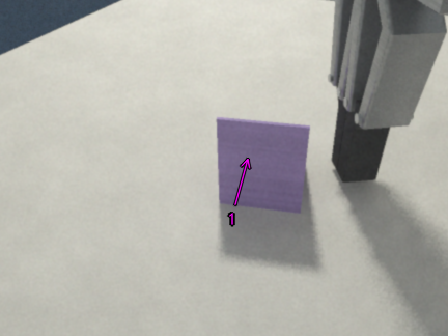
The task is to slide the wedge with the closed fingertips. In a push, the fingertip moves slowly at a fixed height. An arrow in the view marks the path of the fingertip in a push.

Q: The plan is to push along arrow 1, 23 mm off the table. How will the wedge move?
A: It slides, and turns clockwise by about 20° (seen from above).
